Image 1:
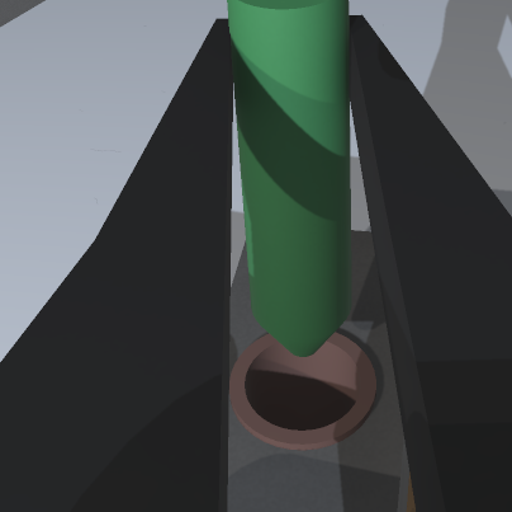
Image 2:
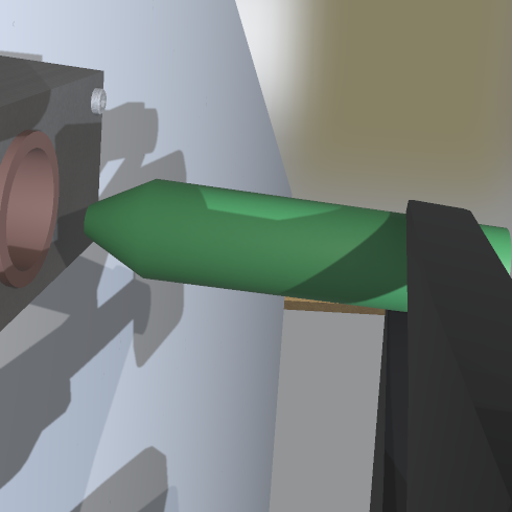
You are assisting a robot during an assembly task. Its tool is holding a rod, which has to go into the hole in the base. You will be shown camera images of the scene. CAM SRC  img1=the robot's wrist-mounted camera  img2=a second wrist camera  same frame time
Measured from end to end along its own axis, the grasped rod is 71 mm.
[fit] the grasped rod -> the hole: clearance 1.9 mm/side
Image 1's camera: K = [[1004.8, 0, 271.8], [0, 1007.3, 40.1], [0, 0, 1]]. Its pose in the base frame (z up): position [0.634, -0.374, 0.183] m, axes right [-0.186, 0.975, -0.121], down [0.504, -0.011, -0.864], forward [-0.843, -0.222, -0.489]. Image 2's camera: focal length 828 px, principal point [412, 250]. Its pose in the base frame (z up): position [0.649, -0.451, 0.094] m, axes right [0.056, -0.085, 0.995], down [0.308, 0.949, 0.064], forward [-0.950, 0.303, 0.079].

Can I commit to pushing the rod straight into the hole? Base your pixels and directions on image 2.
Yes. It's lined up and straight, so slide it straight in.
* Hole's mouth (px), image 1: [302, 381]
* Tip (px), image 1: [303, 344]
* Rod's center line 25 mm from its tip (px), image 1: [298, 234]
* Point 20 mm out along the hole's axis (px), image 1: [298, 299]
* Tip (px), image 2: [89, 220]
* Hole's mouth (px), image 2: [31, 209]
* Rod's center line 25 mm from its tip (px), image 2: [238, 240]
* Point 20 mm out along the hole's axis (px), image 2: [153, 225]
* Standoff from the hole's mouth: 9.4 mm
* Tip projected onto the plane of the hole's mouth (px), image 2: [31, 212]
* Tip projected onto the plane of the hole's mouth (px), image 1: [305, 382]
